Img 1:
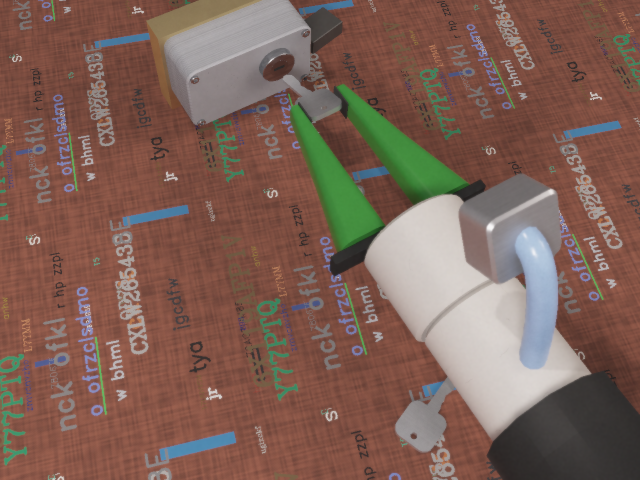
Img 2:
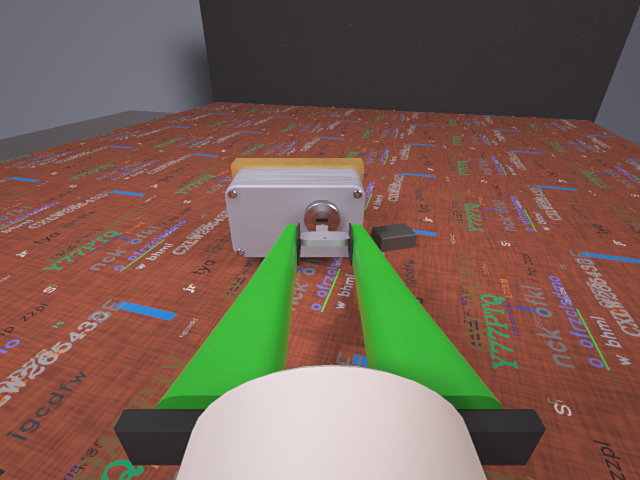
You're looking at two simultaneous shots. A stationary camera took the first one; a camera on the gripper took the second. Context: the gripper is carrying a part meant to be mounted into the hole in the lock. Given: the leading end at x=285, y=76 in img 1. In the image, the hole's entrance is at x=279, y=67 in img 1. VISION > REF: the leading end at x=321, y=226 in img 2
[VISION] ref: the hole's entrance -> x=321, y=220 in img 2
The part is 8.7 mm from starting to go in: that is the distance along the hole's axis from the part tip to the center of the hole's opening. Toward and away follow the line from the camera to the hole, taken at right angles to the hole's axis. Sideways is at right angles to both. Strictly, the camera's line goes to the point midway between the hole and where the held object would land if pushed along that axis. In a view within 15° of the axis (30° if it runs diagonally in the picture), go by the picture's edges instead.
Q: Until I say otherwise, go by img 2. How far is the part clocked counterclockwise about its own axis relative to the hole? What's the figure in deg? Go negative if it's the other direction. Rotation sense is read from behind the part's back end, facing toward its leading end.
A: 0
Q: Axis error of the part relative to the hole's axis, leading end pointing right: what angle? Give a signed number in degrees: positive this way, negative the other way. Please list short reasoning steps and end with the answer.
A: Leading end at x=321, y=226
50 mm back along its center line: x=324, y=241
If it were straight, that would be at x=322, y=271
The difference has a component of 2.8 px right
At about 1.96 px/mm, that's 2.8 / 1.96 = 1.4 mm
Its back end leans asin(1.4 / 50) = 2° that way, so its leading end points left
=> -2
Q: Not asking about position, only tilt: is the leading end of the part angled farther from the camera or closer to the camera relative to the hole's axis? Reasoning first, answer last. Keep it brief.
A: Leading end at x=321, y=226
50 mm back along its center line: x=324, y=241
If it were straight, that would be at x=322, y=271
The difference has a component of 27.4 px closer to the camera
At about 1.64 px/mm, that's 27.4 / 1.64 = 16.7 mm
Its back end leans asin(16.7 / 50) = 20° that way, so its leading end points farther from the camera
=> Farther
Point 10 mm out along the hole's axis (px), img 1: x=286, y=78
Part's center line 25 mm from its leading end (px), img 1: x=304, y=92
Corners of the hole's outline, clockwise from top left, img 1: x=274, y=68, x=284, y=64, x=284, y=67, x=274, y=71
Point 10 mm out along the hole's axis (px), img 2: x=322, y=227
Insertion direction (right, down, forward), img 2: [0.00, -0.50, 0.86]
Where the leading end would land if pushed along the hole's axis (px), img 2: x=321, y=220
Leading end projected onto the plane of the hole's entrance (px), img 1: x=279, y=68
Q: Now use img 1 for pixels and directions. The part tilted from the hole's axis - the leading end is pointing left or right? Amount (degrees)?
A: 9° left
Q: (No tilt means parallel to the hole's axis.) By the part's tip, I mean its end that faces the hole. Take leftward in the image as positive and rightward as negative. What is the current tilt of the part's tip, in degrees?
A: 9°
